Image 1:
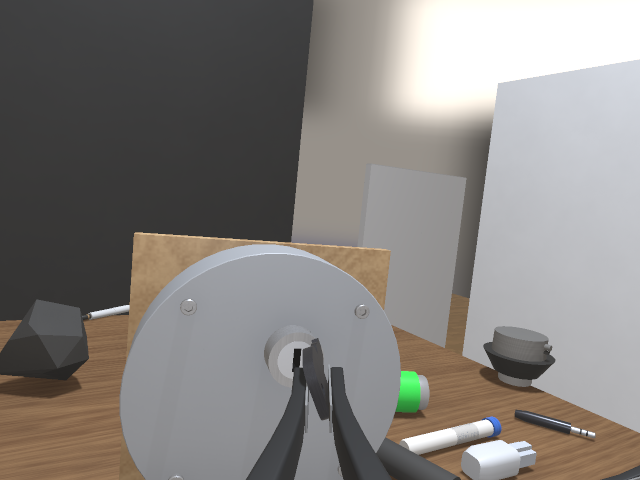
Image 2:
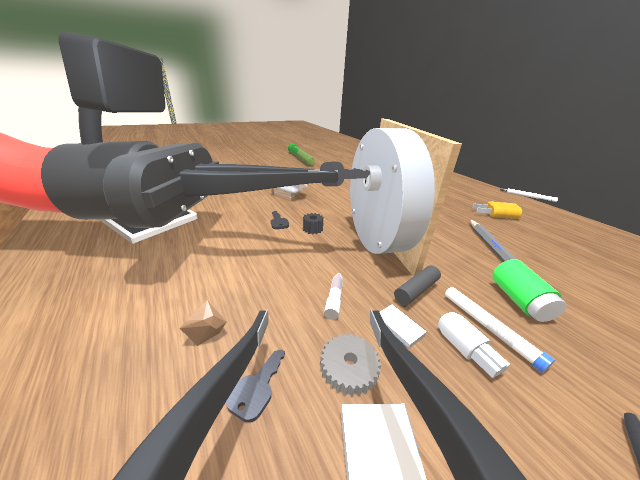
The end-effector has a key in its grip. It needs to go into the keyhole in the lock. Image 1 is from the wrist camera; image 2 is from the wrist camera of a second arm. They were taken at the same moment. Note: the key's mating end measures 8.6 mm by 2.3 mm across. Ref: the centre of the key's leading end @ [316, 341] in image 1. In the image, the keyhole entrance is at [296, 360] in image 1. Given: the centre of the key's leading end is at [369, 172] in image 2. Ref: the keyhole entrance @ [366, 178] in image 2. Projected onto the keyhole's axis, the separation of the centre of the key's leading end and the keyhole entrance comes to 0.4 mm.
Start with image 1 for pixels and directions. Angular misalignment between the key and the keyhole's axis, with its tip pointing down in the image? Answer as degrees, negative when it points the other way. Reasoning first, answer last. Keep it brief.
Tip at [316, 341]
30 mm back along its center line: [317, 379]
If it were straight, that would be at [341, 372]
The difference has a component of 6.2 px down in the image
At about 3.02 px/mm, that's 6.2 / 3.02 = 2.1 mm
Its tail end leans asin(2.1 / 30) = 4° that way, so its tip points up in the image
Answer: -4
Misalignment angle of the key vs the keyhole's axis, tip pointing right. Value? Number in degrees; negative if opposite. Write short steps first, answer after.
Tip at [316, 341]
30 mm back along its center line: [317, 379]
If it were straight, that would be at [341, 372]
The difference has a component of 23.4 px left
At about 3.04 px/mm, that's 23.4 / 3.04 = 7.7 mm
Its tail end leans asin(7.7 / 30) = 15° that way, so its tip points right
Answer: 15
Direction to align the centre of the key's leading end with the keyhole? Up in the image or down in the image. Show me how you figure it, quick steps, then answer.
Tip at [316, 341], keyhole at [296, 360]
Gap along the axis ≈ 0.4 mm
Pushed straight in, it lands at [316, 341]
Its miss has a component of 16.7 px up in the image
Scale that way ≈ 2.56 px/mm
Offset = 16.7 / 2.56 = 6.5 mm
Answer: down
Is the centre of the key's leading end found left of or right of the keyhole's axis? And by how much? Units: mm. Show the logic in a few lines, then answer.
Tip at [316, 341], keyhole at [296, 360]
Gap along the axis ≈ 0.4 mm
Pushed straight in, it lands at [316, 341]
Its miss has a component of 19.5 px right
Scale that way ≈ 2.58 px/mm
Offset = 19.5 / 2.58 = 7.6 mm
Answer: right, 7.6 mm
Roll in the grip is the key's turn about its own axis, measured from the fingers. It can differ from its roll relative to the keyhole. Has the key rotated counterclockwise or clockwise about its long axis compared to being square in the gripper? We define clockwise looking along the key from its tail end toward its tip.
counterclockwise
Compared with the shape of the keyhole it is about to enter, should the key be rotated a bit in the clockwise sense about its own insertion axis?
Yes
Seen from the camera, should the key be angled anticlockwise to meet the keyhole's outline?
No
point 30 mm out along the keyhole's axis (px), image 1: [318, 394]
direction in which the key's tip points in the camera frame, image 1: [-0.02, -0.19, 0.98]
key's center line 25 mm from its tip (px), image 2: [339, 173]
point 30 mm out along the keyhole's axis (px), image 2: [332, 179]
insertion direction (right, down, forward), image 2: [0.97, -0.08, 0.22]
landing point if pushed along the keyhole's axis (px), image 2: [370, 172]
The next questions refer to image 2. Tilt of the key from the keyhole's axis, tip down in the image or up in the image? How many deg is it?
0°
